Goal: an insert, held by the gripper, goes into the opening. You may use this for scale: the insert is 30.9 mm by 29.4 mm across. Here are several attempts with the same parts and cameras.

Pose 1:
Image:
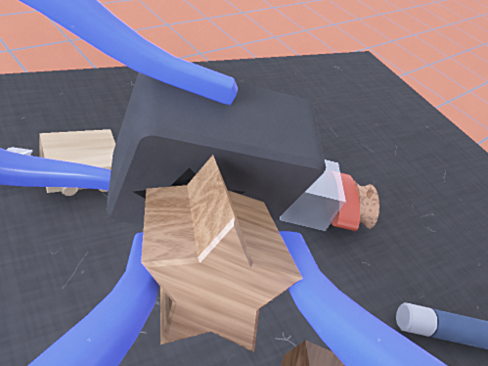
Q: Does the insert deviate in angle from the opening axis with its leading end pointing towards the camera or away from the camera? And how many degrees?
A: 35 degrees away

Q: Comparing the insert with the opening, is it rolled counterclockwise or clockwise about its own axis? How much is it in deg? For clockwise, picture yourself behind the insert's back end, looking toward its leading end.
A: 9 degrees clockwise

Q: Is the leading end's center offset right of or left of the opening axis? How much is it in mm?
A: 4 mm right
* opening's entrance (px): (188, 201)
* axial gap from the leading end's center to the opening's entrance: 10 mm

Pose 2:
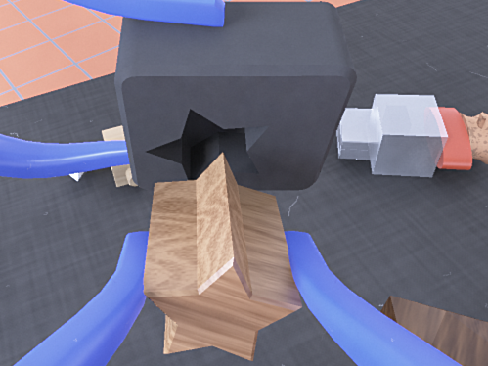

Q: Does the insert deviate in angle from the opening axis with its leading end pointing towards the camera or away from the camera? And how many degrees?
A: 21 degrees away

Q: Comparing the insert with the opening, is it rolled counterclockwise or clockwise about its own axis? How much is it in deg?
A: 25 degrees clockwise

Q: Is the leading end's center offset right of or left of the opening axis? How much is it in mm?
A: 0 mm
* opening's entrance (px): (210, 151)
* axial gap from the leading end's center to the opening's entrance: 11 mm

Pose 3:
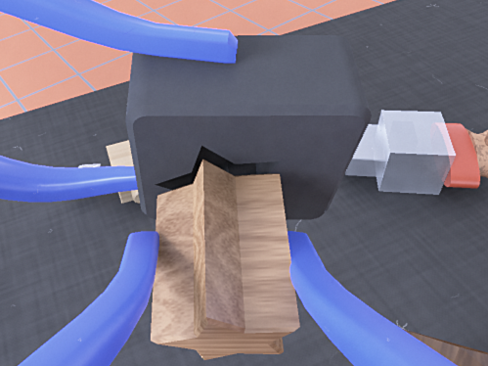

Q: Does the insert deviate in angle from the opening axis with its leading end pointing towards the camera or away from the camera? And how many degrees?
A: 0 degrees

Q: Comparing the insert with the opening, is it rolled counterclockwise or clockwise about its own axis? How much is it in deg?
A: 0 degrees

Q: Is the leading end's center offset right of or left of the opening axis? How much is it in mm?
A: 0 mm
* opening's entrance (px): (221, 184)
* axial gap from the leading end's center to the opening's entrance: 3 mm
